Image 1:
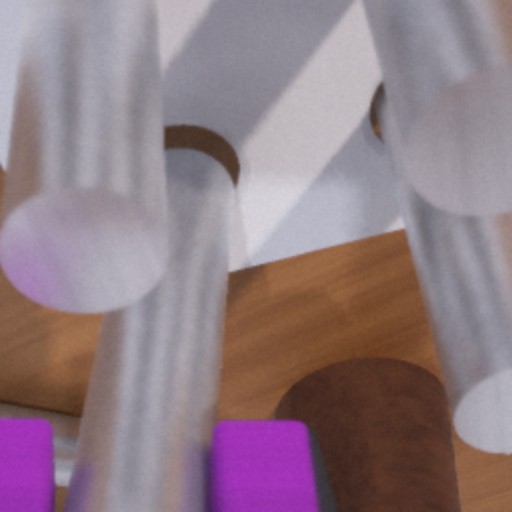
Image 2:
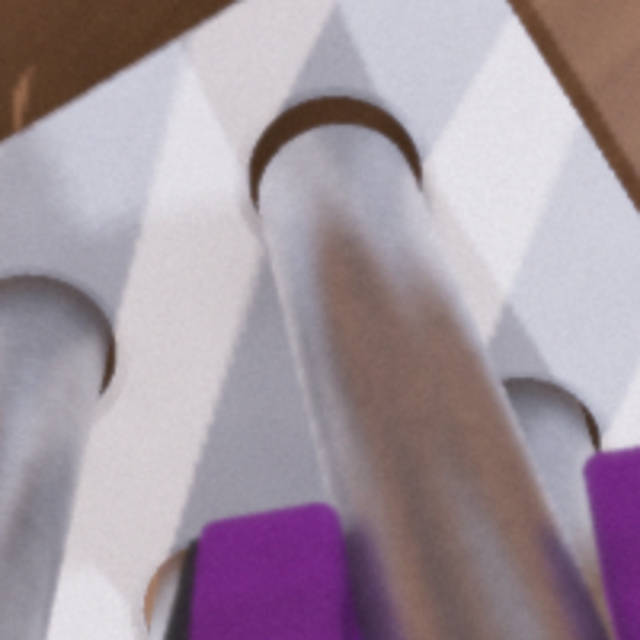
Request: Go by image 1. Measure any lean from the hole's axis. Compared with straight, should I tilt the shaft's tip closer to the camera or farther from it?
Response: Closer to the camera.
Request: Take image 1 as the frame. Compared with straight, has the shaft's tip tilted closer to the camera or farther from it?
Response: Farther from the camera.
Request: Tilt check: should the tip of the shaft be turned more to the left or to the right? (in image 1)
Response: left
